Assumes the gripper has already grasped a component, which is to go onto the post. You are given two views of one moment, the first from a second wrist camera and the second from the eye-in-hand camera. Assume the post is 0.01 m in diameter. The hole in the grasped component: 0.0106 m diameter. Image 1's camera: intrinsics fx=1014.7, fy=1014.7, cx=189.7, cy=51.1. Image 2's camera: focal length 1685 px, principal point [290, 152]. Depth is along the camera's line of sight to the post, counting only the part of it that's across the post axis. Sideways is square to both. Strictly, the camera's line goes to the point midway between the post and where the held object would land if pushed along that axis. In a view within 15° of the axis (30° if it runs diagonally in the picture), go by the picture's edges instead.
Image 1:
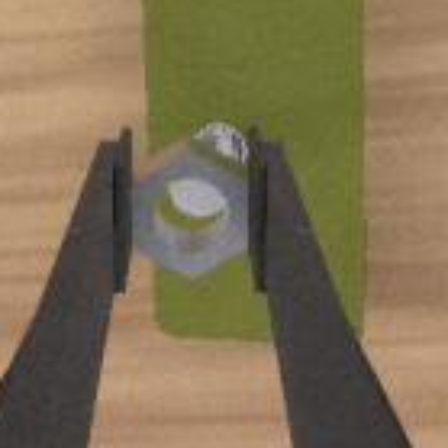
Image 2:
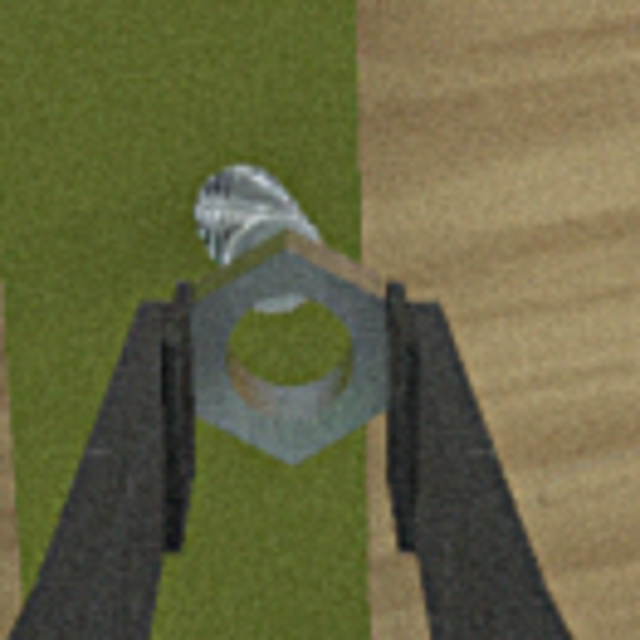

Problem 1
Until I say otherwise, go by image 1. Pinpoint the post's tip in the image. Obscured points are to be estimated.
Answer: [198, 188]
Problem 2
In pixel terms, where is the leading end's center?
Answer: [190, 196]
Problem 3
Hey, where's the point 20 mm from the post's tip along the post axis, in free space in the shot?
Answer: [174, 232]
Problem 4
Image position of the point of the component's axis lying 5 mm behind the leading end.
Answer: [190, 207]
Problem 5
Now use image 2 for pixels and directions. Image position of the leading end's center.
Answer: [290, 328]
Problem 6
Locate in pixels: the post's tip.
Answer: [276, 263]
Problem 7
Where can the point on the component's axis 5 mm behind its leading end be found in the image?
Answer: [290, 345]
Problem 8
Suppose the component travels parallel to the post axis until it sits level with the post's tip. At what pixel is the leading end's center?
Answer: [267, 292]
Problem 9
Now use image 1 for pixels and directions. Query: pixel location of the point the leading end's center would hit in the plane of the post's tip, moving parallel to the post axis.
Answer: [203, 172]
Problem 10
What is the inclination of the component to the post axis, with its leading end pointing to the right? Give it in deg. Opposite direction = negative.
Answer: -9
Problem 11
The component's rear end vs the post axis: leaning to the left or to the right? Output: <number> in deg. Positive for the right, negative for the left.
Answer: 9
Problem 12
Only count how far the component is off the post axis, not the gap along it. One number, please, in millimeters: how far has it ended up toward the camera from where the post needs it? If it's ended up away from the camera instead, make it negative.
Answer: +2.8 mm
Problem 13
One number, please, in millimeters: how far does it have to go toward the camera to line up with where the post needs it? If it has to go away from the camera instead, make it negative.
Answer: -2.8 mm
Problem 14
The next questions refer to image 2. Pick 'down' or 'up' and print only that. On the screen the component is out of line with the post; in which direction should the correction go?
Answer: up
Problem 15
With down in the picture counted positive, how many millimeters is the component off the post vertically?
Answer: 2.7 mm
